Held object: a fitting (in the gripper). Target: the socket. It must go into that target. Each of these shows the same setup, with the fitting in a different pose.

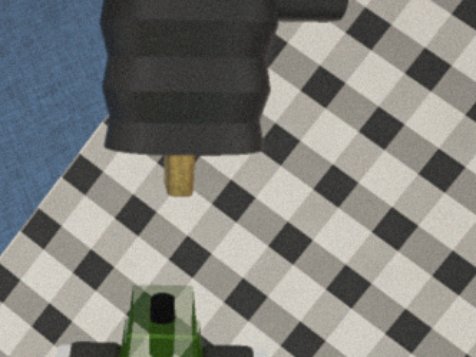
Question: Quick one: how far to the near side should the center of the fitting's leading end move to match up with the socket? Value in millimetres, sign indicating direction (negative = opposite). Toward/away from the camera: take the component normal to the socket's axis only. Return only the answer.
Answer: 2.3
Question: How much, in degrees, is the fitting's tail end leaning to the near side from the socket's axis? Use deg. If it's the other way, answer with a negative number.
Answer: -3.6
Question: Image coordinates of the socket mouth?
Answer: [162, 307]
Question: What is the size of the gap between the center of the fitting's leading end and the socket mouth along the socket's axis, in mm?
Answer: 16.6

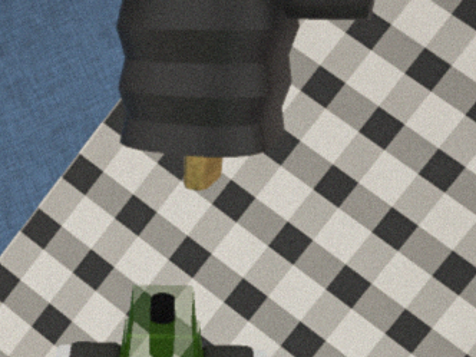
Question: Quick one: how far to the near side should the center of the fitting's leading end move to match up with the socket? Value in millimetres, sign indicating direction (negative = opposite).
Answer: 6.5
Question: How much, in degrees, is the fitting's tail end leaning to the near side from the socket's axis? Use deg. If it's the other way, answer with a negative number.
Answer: 0.5
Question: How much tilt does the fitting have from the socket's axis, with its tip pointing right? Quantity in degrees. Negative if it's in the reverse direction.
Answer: 0.4
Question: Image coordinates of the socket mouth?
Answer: [162, 307]
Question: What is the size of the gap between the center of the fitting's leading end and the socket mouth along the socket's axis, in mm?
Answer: 16.6

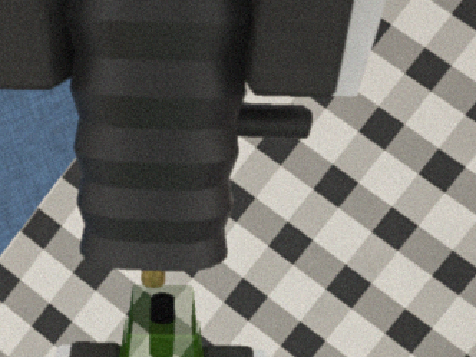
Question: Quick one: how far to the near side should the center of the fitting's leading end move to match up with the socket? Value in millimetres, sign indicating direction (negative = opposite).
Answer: 0.4
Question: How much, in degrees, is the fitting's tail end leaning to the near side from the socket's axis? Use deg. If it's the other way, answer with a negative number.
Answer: 0.7
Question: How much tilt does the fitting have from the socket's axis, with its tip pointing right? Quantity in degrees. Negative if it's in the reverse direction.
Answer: -0.8
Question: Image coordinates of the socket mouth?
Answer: [162, 307]
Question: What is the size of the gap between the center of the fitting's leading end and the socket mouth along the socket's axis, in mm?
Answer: 5.2

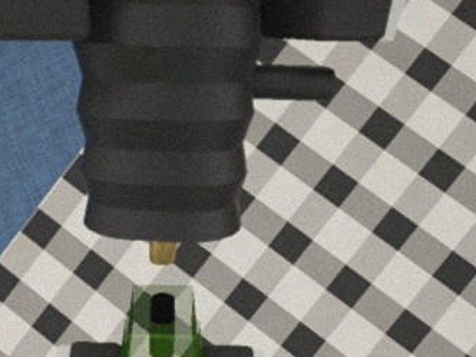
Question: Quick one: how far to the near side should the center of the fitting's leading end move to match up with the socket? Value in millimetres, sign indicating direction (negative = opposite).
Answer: -1.6
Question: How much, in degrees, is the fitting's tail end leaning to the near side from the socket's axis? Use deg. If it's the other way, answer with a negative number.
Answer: 0.0
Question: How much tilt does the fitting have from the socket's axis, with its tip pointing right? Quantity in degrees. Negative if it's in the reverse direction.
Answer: -0.4
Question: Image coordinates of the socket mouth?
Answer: [162, 307]
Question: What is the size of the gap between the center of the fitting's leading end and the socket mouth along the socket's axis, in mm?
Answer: 9.4

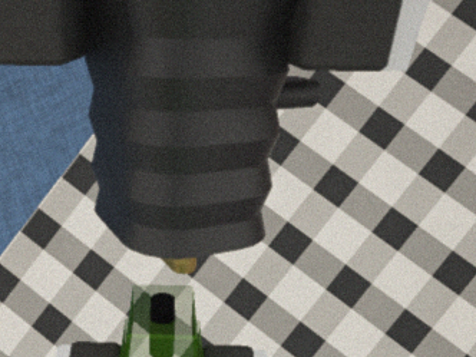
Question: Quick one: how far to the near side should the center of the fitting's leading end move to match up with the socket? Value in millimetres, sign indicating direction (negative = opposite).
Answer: 0.7
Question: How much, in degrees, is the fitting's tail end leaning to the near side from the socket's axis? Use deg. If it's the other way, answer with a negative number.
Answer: 1.8
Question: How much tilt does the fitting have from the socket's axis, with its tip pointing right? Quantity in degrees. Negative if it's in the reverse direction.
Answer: 0.1
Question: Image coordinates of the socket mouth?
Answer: [162, 307]
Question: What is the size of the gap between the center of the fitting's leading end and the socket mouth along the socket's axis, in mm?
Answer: 7.2
